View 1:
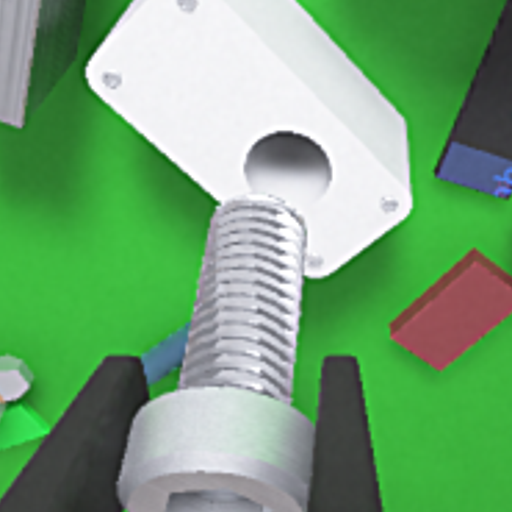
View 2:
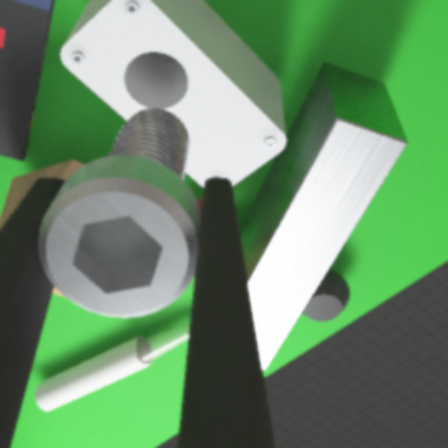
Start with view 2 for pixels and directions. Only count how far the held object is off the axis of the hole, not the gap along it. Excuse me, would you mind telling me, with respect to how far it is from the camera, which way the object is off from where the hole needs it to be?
Too far from the camera
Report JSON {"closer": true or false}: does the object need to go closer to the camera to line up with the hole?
{"closer": true}
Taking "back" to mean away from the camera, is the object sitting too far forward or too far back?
too far back
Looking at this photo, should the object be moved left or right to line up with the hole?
It should be moved left.
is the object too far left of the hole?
no
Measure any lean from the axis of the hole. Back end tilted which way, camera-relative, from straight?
Toward the camera.
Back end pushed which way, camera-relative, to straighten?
Away from the camera.
